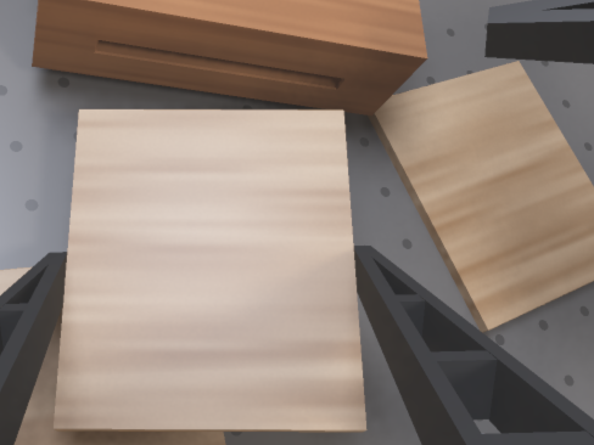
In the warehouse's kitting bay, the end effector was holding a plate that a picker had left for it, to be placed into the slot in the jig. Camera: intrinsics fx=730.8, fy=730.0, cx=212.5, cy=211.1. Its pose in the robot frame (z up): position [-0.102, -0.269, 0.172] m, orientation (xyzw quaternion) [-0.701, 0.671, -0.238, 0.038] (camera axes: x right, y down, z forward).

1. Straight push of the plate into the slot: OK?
No. Turn the plate 16.3° clockwise, as seen from its tail end. Move the plate 3.3 mm to the right and 4.4 mm away from the viewer. Then slide it straight in.
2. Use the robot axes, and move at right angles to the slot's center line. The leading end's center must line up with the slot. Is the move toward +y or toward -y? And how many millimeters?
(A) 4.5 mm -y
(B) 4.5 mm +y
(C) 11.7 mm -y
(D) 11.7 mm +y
A
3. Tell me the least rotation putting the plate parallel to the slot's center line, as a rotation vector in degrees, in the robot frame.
[0, 1, 1]
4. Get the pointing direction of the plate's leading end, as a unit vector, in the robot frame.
[1.00, -0.01, 0.02]
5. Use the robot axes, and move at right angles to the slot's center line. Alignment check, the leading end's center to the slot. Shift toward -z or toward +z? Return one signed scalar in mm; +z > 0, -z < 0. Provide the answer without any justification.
-3.2
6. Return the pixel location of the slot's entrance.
(223, 66)
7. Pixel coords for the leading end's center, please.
(211, 112)
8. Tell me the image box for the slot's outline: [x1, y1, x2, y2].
[95, 40, 343, 88]
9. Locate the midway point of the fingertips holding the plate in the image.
(210, 264)
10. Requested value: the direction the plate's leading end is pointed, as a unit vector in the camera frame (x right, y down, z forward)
[0.00, -0.93, 0.37]
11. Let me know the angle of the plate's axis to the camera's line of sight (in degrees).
60.6°
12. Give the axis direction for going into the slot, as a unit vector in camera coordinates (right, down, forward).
[-0.02, -0.92, 0.39]
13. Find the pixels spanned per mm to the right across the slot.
3.9
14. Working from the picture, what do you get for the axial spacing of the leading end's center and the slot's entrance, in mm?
16.2 mm
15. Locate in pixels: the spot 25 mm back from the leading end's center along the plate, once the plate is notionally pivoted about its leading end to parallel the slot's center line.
(212, 207)
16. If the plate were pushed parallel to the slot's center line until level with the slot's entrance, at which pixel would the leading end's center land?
(210, 56)
